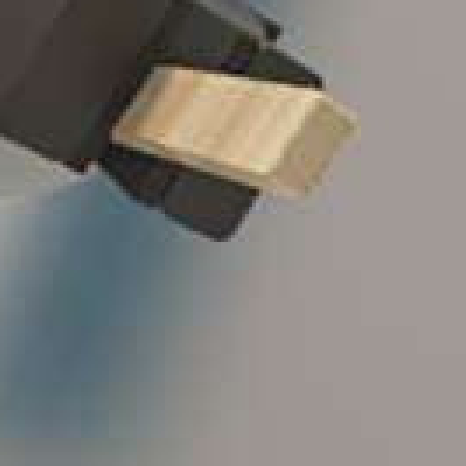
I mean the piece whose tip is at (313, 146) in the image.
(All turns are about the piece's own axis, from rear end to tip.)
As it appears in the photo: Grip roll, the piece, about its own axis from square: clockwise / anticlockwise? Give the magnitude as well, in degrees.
7° clockwise

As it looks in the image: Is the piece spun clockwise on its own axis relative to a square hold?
yes

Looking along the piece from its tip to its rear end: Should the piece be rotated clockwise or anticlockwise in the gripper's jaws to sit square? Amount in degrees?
7° anticlockwise

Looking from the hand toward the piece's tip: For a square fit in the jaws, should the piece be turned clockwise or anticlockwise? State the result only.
clockwise

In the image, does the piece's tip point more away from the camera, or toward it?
toward
